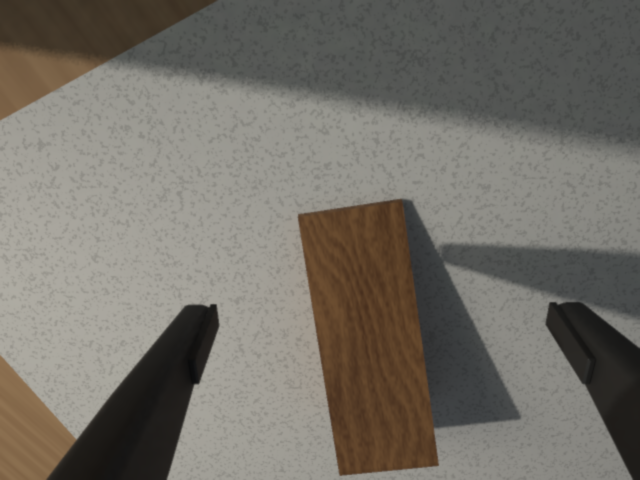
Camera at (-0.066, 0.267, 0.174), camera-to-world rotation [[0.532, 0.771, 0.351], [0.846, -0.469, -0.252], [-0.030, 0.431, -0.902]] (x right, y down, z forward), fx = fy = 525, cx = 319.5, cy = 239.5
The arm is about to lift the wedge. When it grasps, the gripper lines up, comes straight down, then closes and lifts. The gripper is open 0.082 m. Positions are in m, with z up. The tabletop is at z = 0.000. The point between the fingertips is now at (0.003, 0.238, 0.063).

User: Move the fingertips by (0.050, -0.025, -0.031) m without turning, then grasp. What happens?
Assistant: The fingers miss it, and close on air.

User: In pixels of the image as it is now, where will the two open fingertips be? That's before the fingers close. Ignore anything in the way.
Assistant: (264, 398) and (500, 398)
